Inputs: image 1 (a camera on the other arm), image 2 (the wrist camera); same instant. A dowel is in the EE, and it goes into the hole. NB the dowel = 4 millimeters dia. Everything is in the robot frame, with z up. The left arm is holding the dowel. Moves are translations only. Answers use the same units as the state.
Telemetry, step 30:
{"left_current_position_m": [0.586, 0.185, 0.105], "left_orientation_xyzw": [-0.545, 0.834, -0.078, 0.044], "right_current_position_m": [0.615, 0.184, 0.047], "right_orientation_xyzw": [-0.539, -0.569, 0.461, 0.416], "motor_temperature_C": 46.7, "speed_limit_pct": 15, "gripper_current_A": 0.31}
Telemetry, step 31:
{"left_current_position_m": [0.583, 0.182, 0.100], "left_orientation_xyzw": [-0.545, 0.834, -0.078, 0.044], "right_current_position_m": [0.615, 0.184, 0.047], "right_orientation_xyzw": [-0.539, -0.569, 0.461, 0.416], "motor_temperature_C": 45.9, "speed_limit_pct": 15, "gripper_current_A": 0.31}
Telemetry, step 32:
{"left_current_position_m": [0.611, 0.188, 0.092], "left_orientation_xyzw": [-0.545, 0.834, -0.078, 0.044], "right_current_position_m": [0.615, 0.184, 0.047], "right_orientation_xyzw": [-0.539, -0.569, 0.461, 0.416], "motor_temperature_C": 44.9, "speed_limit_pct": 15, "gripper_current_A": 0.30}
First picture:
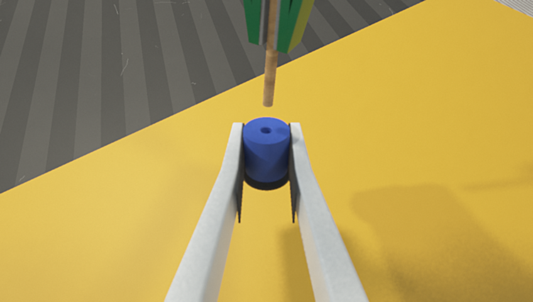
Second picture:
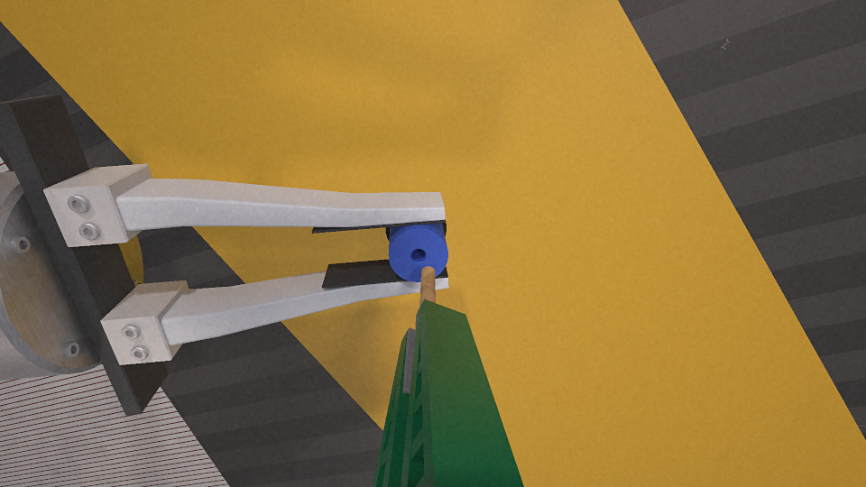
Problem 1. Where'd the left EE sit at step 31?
[0.583, 0.182, 0.100]
